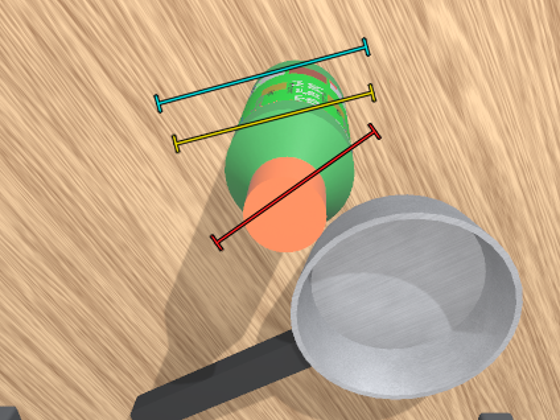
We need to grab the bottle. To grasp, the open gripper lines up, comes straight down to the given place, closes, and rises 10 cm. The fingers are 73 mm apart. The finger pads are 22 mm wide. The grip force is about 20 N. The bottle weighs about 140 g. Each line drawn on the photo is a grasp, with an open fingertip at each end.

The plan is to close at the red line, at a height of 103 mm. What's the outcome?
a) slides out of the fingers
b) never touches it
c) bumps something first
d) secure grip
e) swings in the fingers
d
